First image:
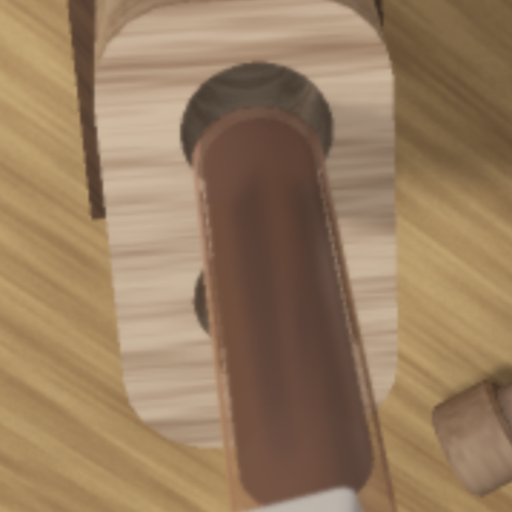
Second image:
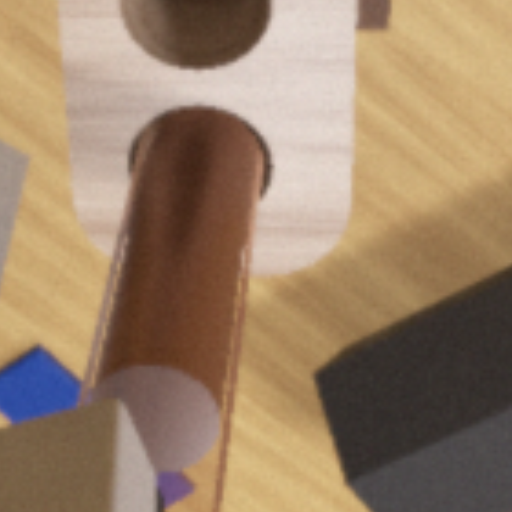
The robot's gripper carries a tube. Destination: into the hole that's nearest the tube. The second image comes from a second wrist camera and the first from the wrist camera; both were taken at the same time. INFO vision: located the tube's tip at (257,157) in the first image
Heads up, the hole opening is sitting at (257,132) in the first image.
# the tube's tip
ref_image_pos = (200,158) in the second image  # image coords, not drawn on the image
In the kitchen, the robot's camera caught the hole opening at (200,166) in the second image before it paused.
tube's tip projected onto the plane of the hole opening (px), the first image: (256,150)
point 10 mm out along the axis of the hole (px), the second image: (194,217)
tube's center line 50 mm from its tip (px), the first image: (306,464)
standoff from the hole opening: 1.6 mm
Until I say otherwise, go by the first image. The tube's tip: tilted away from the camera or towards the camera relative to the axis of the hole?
towards
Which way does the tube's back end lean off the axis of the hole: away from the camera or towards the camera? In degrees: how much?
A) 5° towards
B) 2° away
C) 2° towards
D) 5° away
D
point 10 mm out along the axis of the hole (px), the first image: (262,176)
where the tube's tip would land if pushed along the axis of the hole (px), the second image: (201,150)
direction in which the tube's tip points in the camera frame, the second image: [0.12, -0.50, 0.85]
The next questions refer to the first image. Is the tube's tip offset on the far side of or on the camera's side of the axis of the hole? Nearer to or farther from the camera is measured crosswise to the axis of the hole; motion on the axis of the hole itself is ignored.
far side
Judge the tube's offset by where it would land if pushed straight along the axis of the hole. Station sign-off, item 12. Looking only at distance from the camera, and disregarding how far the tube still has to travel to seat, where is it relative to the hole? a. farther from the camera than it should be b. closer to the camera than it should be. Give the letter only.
a
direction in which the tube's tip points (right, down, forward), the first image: [-0.12, -0.60, 0.79]
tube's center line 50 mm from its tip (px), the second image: (153,419)
